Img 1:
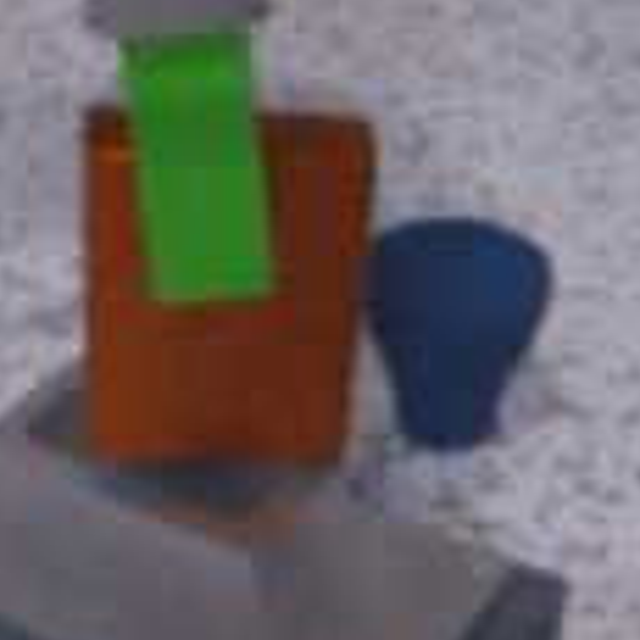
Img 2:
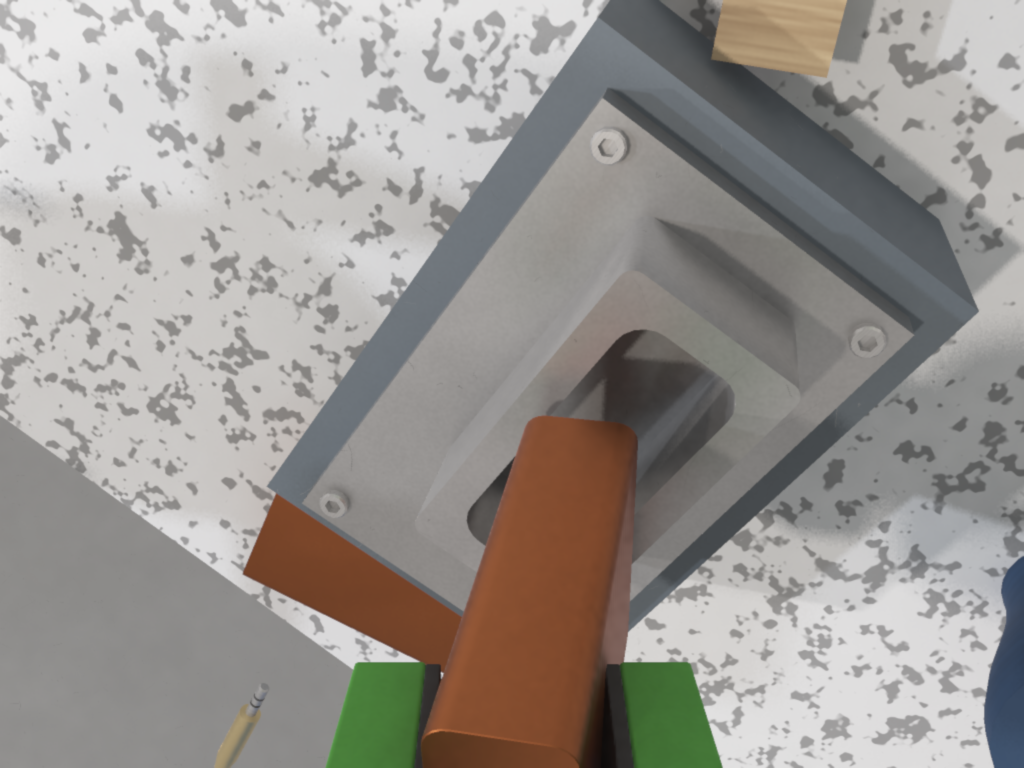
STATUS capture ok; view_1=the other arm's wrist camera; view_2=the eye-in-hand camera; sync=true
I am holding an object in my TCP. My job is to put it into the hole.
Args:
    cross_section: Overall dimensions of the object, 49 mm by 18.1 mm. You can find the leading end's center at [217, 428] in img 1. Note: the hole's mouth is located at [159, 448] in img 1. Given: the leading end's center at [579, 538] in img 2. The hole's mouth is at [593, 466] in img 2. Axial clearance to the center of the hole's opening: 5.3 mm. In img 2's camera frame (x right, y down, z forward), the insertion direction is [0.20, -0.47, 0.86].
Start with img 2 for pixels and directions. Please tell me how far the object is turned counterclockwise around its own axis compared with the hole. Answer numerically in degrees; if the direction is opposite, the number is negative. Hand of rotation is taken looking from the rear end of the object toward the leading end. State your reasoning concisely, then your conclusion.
Across its leading end, its midline runs from [526, 532] to [632, 544]
Matched to the hole, that would run from [535, 509] to [622, 566]
So it's rolled about 35° counterclockwise
So: 35
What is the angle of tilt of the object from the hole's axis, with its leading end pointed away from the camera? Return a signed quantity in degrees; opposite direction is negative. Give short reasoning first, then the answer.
Leading end at [579, 538]
30 mm back along its center line: [549, 672]
If it were straight, that would be at [549, 662]
The difference has a component of 10.3 px away from the camera
At about 5.08 px/mm, that's 10.3 / 5.08 = 2.0 mm
Its rear end leans asin(2.0 / 30) = 4° that way, so its leading end points towards the camera
So: -4
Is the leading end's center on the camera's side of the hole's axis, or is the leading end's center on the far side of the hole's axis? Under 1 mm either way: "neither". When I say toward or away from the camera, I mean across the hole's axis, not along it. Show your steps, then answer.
Img 2: leading end at [579, 538], hole at [593, 466]
Img 1: leading end at [217, 428], hole at [159, 448]
Let g be the gap along the axis, d the offset away from img 2's camera, and s the offset to the right in img 2
s ≈ 0.5 mm
In img 2 it looks 12.4 mm out along the axis: 0.55 g + 0.83 d = 12.4
In img 1 it looks 3.0 mm out along the axis: 0.79 g - 0.13 d + 0.6 s = 3.0
Solving: g = 5.3 mm, d = 11.4 mm
So: Far side
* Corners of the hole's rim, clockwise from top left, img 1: [12, 433], [82, 376], [307, 462], [243, 527]
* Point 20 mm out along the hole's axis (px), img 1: [153, 363]
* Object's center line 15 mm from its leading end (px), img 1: [220, 364]
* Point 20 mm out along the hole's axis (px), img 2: [575, 537]
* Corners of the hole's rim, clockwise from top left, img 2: [637, 315], [750, 398], [555, 593], [454, 525]
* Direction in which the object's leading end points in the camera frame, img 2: [0.20, -0.53, 0.82]
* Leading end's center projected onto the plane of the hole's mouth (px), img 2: [583, 520]
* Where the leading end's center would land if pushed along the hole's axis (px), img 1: [217, 450]
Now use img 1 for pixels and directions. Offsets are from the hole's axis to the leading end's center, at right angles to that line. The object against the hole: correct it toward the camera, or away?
away
